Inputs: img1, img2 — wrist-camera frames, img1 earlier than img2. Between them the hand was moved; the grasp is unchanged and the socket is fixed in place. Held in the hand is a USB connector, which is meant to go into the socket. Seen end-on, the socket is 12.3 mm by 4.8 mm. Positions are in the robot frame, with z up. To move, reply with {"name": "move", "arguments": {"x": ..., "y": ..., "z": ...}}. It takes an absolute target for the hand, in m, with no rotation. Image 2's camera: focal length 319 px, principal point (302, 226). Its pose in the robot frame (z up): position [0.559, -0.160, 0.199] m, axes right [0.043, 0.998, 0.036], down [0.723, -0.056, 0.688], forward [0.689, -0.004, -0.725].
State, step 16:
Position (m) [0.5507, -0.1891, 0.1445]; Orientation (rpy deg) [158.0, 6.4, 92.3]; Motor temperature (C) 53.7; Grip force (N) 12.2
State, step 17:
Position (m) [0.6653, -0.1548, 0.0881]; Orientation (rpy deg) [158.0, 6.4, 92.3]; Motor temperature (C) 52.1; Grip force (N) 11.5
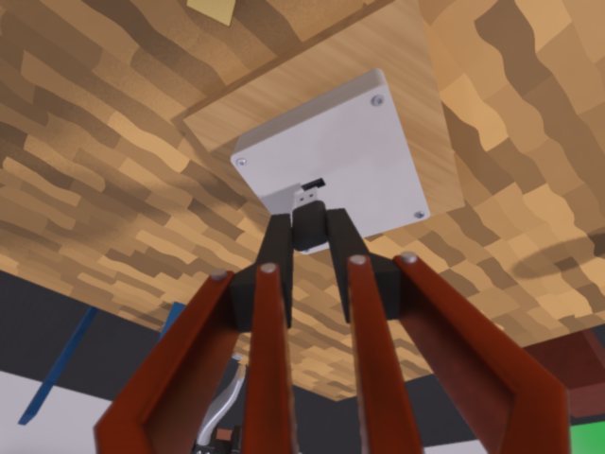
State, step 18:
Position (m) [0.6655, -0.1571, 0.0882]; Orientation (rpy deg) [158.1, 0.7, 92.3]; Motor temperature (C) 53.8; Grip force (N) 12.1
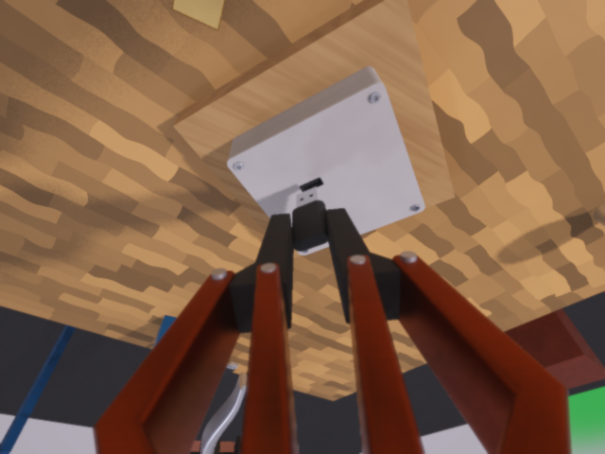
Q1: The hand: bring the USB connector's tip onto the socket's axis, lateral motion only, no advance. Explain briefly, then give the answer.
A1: Now at [0.6655, -0.1571, 0.0882]
Move by [0.0029, 0.0024, 0.0000]
x: 0.6655 + 0.0029 = 0.6684
y: -0.1571 + 0.0024 = -0.1547
z: 0.0882 + 0.0000 = 0.0882
Answer: {"name": "move", "arguments": {"x": 0.6684, "y": -0.1547, "z": 0.0882}}
